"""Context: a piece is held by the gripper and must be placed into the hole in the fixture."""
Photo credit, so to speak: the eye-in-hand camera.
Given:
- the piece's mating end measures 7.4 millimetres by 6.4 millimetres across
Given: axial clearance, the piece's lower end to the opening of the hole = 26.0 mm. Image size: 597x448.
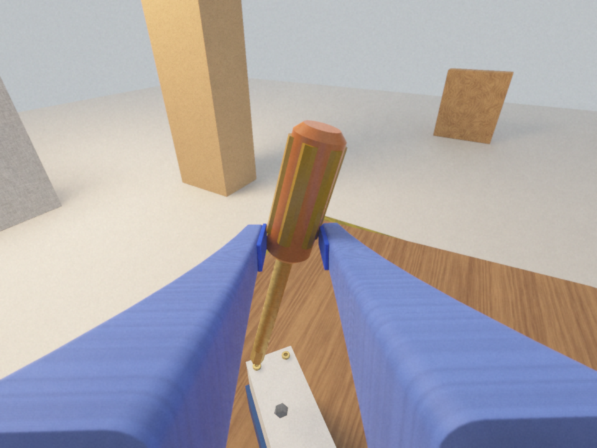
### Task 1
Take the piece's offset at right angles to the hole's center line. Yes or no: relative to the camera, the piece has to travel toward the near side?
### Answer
Yes
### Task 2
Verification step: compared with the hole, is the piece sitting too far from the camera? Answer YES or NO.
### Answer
YES
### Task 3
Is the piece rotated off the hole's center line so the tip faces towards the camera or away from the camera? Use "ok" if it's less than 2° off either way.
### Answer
ok
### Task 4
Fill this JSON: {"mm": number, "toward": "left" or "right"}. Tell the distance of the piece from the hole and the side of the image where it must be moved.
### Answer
{"mm": 10, "toward": "right"}
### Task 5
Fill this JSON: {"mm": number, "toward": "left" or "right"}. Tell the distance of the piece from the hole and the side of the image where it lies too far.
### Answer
{"mm": 10, "toward": "left"}
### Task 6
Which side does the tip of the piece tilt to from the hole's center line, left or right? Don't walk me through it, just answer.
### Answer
Left
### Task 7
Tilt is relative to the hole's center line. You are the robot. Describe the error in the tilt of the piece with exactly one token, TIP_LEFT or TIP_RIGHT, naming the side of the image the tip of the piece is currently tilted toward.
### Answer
TIP_LEFT
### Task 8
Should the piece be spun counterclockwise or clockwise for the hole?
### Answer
Counterclockwise
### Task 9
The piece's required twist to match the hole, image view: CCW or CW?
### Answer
CCW
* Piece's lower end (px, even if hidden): (256, 359)
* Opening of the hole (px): (281, 410)
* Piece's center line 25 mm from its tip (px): (265, 327)
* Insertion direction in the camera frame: [0.01, 0.84, 0.54]
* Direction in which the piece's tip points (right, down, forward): [-0.24, 0.85, 0.47]
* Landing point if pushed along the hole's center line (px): (260, 386)
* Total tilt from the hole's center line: 14.9°
